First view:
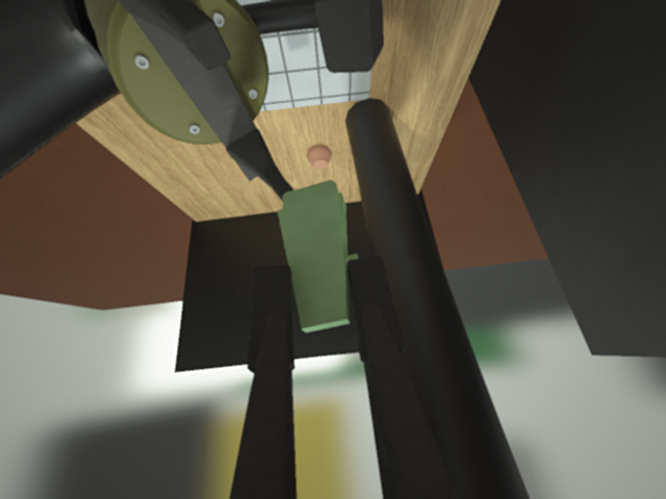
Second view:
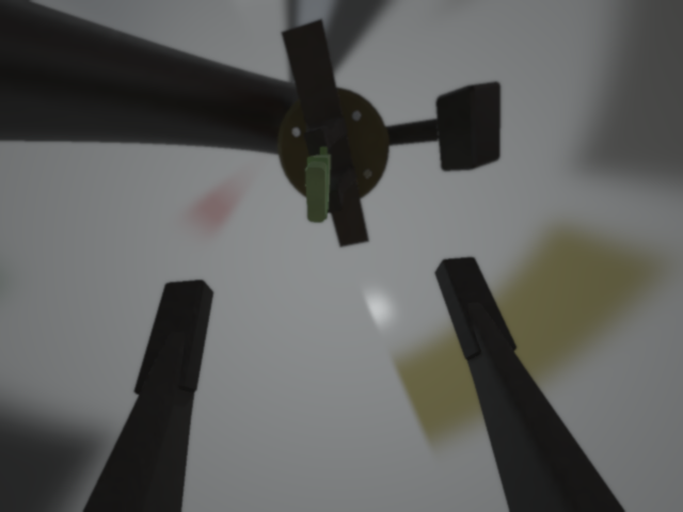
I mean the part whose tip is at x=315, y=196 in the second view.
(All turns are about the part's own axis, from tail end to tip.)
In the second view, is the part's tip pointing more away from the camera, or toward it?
Toward

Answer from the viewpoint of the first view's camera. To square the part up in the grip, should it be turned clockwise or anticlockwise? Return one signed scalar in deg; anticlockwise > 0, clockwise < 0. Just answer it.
-16
